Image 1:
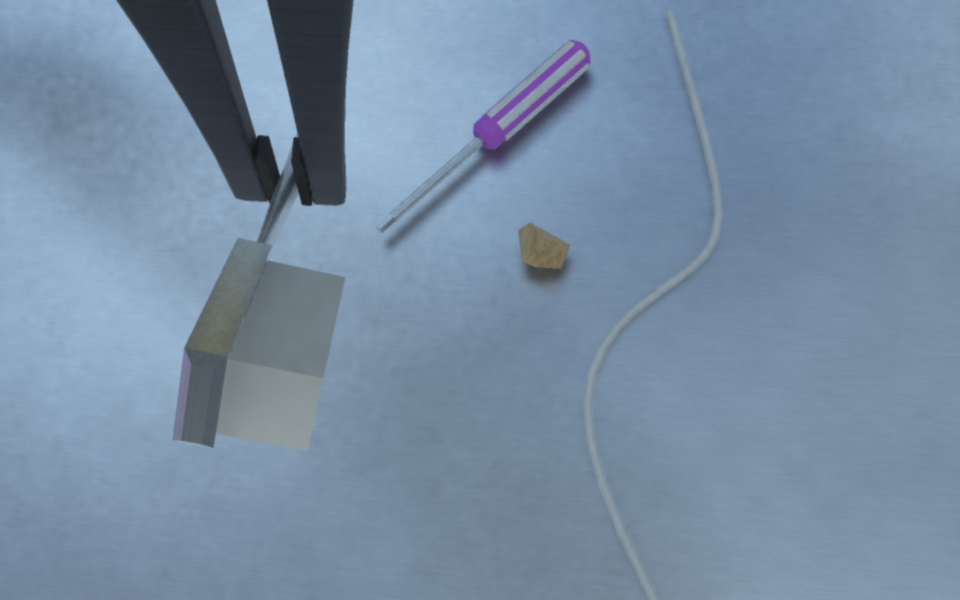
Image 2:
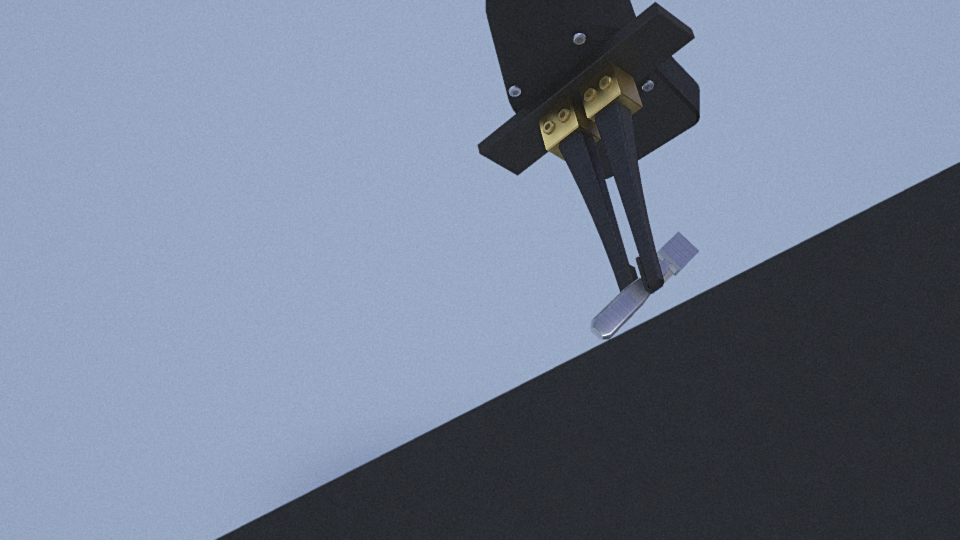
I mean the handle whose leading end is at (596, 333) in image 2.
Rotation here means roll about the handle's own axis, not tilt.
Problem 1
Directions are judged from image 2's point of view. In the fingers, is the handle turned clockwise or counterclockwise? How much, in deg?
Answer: counterclockwise, 10.4 degrees
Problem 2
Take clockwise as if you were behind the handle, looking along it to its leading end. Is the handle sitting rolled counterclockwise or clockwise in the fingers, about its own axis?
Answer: clockwise
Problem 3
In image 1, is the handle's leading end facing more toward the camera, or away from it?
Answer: away
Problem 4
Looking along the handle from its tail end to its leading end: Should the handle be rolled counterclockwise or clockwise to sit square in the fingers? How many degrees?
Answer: counterclockwise, 10.4 degrees
